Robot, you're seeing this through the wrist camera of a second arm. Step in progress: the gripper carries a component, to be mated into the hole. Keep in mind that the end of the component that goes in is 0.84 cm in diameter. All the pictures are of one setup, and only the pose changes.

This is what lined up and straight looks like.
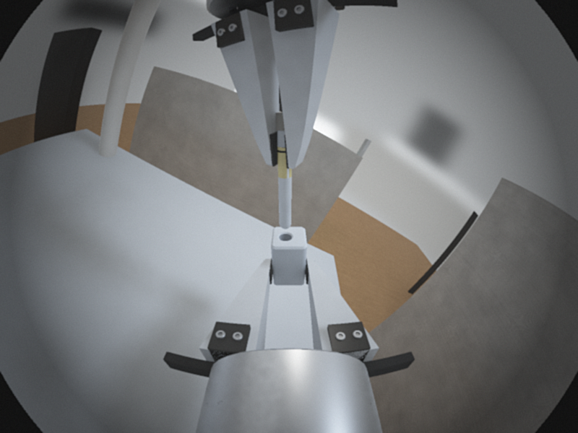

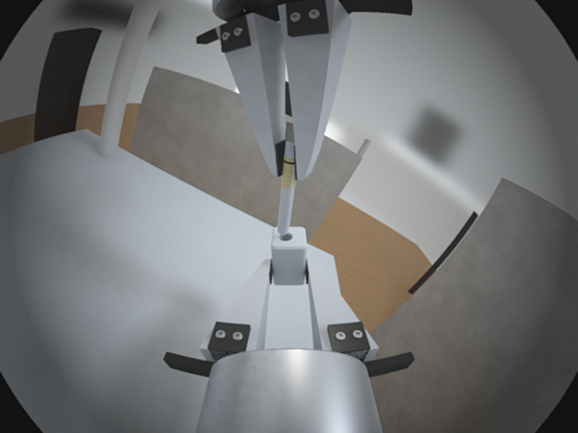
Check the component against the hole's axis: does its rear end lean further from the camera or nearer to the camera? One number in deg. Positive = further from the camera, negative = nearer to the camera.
-5

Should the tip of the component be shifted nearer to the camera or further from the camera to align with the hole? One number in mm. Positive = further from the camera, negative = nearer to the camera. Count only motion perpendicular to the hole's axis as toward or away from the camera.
0.5
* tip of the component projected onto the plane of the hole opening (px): (282, 236)
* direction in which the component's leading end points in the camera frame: [-0.11, 0.81, 0.57]
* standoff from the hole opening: 2.7 mm

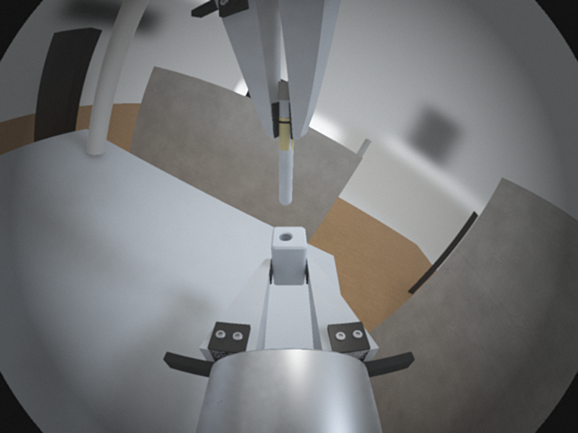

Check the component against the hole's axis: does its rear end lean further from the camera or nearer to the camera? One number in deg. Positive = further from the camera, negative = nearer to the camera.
-5

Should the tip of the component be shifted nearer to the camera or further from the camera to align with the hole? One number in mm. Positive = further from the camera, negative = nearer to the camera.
-1.6
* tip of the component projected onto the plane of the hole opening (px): (285, 235)
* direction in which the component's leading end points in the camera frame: [-0.02, 0.82, 0.58]
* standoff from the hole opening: 25.5 mm

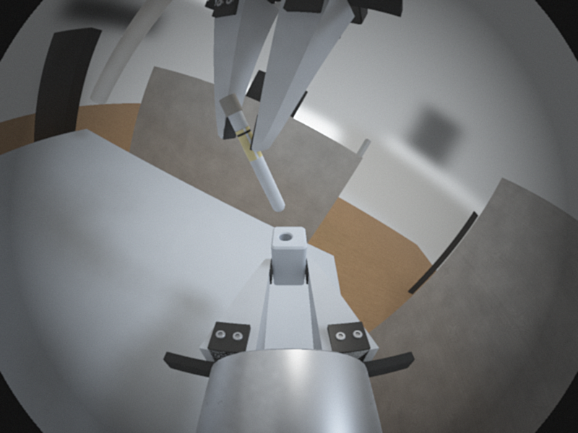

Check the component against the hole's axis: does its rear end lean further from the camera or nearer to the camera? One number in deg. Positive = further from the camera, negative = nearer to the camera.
-2

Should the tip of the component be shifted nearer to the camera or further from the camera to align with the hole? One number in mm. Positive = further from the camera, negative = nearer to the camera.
3.2
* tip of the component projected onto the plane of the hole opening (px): (281, 239)
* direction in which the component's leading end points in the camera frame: [0.36, 0.78, 0.51]
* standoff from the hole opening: 23.4 mm

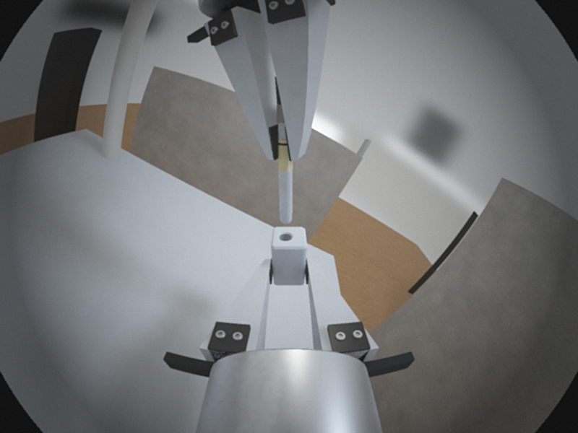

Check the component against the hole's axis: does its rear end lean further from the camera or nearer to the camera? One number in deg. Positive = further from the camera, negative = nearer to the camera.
0

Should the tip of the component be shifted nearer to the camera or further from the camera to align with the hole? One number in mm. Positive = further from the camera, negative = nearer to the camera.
0.3
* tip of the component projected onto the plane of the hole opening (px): (286, 236)
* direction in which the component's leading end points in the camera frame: [0.00, 0.87, 0.50]
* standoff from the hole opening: 11.8 mm

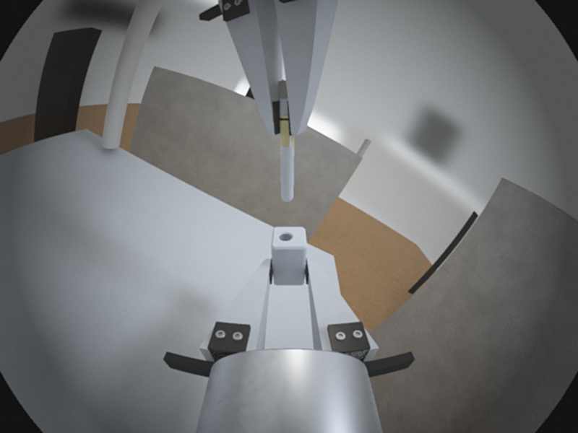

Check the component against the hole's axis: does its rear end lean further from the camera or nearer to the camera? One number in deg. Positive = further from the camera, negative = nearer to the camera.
-1

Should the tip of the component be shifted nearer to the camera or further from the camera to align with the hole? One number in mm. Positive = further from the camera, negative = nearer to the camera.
-4.8
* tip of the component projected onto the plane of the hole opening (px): (287, 232)
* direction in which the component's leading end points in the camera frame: [0.00, 0.85, 0.52]
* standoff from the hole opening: 26.4 mm

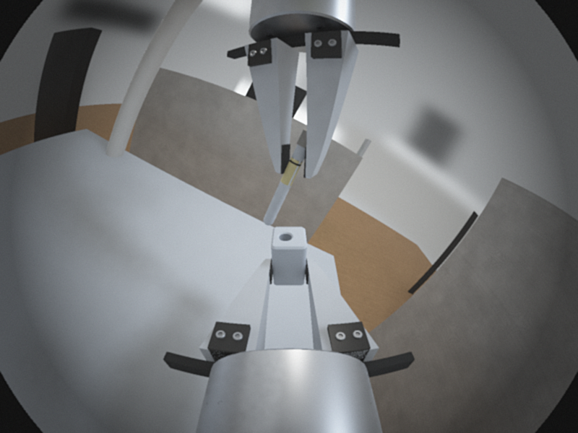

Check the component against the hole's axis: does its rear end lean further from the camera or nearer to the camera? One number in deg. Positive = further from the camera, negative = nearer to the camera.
-3

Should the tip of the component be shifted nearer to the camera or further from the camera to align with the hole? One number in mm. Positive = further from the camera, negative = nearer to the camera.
-16.9
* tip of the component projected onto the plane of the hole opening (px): (266, 224)
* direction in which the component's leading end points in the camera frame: [-0.40, 0.78, 0.47]
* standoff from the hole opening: 0.6 mm

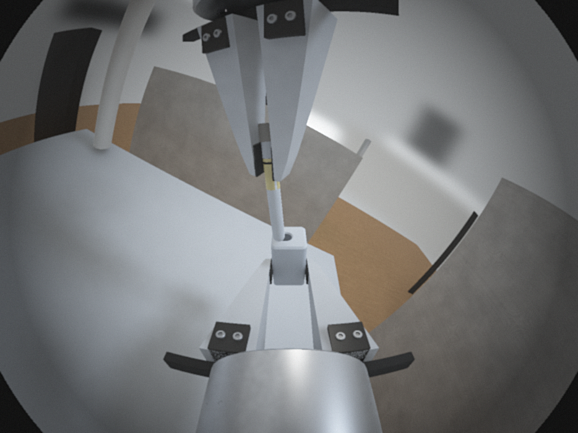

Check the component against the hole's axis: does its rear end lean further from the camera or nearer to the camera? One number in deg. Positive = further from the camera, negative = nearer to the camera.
3

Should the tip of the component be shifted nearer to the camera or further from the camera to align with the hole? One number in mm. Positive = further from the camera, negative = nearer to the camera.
7.3
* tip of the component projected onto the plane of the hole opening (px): (279, 242)
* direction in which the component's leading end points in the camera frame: [0.08, 0.89, 0.46]
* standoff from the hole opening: 1.8 mm
